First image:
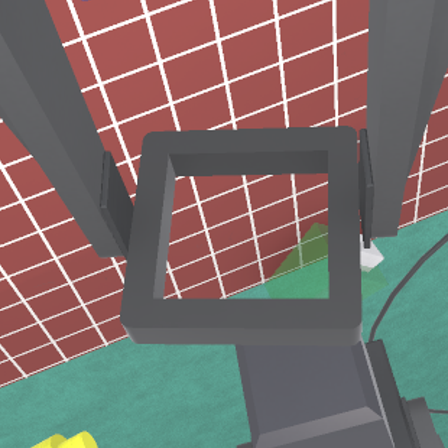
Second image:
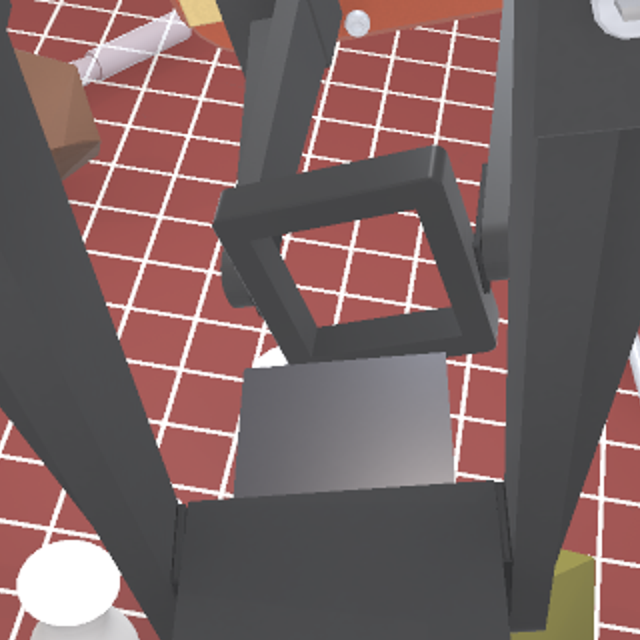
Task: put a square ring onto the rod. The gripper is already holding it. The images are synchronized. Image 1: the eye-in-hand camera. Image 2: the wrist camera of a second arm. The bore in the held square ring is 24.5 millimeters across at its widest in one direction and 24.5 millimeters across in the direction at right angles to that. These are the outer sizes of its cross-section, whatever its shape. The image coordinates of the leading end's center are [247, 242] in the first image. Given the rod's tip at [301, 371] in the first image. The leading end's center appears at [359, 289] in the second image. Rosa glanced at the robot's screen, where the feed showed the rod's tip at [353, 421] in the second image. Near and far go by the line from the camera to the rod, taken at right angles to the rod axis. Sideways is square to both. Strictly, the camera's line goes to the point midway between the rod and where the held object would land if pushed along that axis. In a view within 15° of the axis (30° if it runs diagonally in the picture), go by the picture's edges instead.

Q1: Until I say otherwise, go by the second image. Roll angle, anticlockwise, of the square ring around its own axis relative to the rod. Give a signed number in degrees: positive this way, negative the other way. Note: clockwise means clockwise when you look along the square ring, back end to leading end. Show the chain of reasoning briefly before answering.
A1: Across its leading end, its midline runs from [255, 307] to [471, 271]
Matched to the rod, that would run from [247, 288] to [475, 291]
So it's rolled about 13° clockwise
Answer: -13

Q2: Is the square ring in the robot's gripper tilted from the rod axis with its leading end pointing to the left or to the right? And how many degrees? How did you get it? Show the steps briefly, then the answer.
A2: Leading end at [359, 289]
10 mm back along its center line: [368, 240]
If it were straight, that would be at [358, 247]
The difference has a component of 9.0 px to the right
At about 6.68 px/mm, that's 9.0 / 6.68 = 1.3 mm
Its back end leans asin(1.3 / 10) = 7° that way, so its leading end points to the left
Answer: left, 7°

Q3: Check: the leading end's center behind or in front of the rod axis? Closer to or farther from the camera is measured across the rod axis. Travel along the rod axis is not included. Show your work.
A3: The second image: leading end at [359, 289], rod at [353, 421]
The first image: leading end at [247, 242], rod at [301, 371]
Let g be the gap along the axis, d the offset away from the second image's camera, and s the offset to the right in the second image
s ≈ 0.9 mm
In the second image it looks 18.9 mm out along the axis: 0.69 g - 0.72 d = 18.9
In the first image it looks 20.7 mm out along the axis: 0.46 g + 0.88 d - 0.12 s = 20.7
Solving: g = 33.7 mm, d = 6.0 mm
Answer: behind

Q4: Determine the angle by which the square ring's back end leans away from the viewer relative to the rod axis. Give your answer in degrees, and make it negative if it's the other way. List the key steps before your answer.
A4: Leading end at [359, 289]
10 mm back along its center line: [368, 240]
If it were straight, that would be at [358, 247]
The difference has a component of 7.5 px toward the viewer
At about 5.68 px/mm, that's 7.5 / 5.68 = 1.3 mm
Its back end leans asin(1.3 / 10) = 7° that way, so its leading end points away from the viewer
Answer: -7

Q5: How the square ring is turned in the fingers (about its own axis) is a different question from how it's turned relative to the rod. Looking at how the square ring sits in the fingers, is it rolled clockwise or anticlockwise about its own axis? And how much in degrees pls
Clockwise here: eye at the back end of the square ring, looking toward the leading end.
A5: clockwise, 4°

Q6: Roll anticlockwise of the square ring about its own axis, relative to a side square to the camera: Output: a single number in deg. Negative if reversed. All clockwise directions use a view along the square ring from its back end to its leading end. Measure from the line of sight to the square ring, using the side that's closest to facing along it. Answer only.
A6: -26
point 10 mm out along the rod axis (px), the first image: [288, 346]
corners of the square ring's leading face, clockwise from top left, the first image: [151, 154], [356, 149], [361, 346], [128, 344]
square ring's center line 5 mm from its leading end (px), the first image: [244, 226]
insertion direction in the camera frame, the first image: [0.29, 0.56, 0.77]
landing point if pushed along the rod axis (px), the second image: [360, 456]
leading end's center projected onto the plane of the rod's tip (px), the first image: [296, 340]
